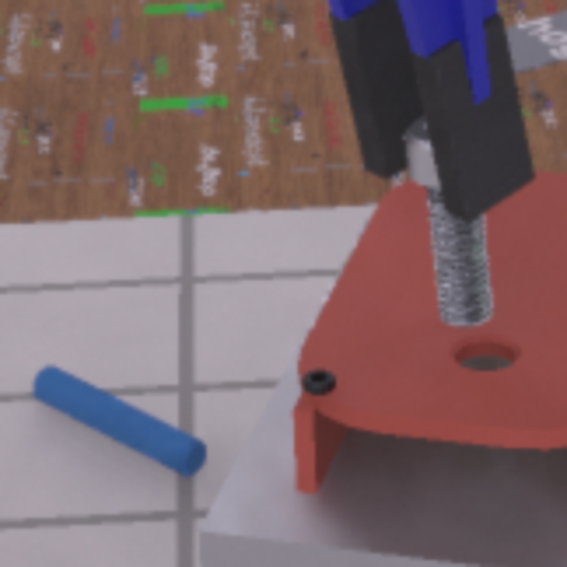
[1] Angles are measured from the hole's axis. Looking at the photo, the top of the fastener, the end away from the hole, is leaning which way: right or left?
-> left
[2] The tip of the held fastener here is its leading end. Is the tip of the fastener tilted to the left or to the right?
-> The tip is tilted to the right.
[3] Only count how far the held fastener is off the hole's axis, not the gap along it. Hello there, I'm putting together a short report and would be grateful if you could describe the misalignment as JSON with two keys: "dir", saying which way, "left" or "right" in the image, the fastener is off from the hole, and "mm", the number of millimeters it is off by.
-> {"dir": "left", "mm": 2.7}
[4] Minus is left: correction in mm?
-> 2.7 mm
